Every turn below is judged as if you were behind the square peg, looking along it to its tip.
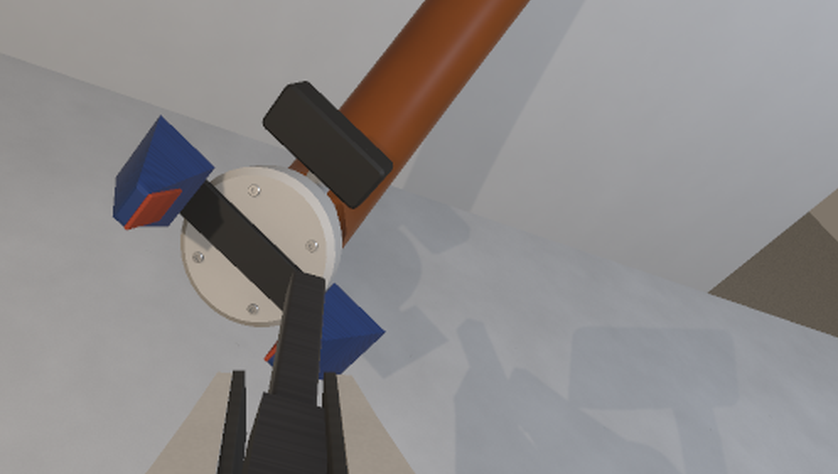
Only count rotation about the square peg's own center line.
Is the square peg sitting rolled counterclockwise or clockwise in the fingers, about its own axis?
Clockwise

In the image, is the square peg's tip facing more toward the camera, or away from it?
Away
